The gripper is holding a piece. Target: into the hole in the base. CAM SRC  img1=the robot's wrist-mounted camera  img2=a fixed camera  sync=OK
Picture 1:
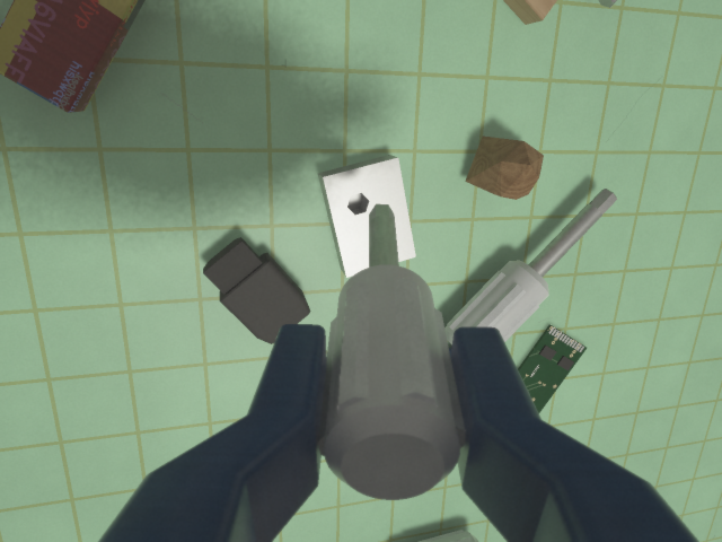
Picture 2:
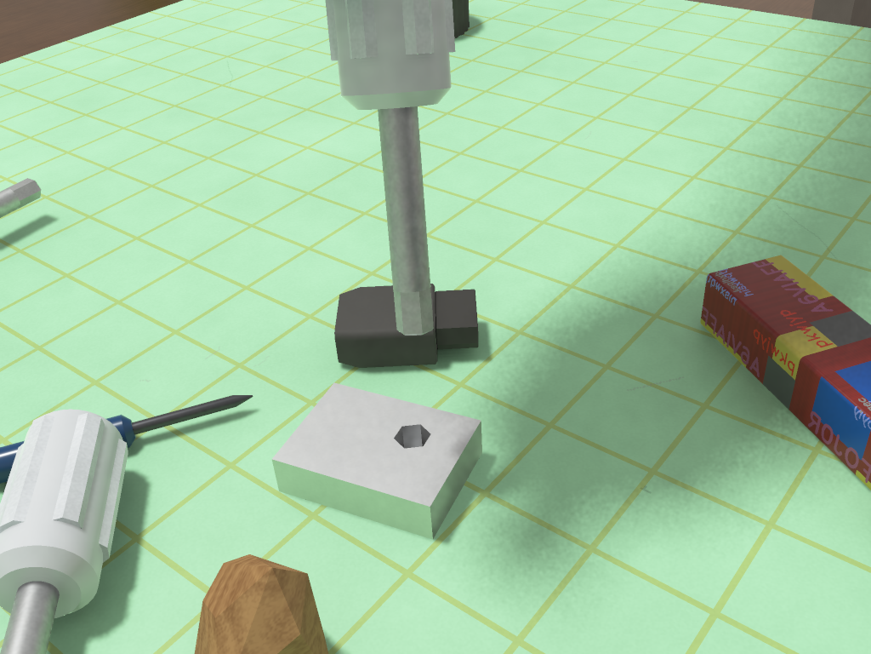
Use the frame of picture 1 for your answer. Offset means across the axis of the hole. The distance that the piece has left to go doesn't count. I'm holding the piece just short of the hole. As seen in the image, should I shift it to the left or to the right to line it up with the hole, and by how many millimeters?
To the right, 1 mm
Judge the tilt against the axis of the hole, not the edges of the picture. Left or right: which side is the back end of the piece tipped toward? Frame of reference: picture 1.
Left
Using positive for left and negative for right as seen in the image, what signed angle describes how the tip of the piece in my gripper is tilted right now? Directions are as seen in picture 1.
-16°
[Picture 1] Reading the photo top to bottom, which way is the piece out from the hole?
Toward the top
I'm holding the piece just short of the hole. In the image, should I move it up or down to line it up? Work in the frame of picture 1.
down
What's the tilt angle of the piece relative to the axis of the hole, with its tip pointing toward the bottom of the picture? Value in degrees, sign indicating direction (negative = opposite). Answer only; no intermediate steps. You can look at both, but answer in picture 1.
-13
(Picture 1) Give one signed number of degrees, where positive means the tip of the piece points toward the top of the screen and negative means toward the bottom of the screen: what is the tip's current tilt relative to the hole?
13
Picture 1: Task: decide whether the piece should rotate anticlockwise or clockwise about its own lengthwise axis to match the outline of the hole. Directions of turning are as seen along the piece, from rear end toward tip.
anticlockwise
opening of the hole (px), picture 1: (358, 204)
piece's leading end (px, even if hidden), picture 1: (381, 213)
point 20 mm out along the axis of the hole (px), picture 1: (372, 214)
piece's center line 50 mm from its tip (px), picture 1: (385, 300)
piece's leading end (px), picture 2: (415, 331)
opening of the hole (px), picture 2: (412, 436)
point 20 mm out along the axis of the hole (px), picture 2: (406, 372)
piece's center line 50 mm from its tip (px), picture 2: (397, 100)
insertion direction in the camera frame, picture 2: [0.06, 0.81, 0.59]
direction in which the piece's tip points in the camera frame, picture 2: [0.07, 0.96, 0.27]
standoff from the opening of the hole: 33 mm
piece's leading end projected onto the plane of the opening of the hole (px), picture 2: (424, 439)
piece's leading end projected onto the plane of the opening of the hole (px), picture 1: (356, 195)
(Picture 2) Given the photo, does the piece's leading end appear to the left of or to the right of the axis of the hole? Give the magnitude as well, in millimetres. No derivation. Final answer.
right, 3 mm
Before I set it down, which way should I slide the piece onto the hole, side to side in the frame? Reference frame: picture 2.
Left
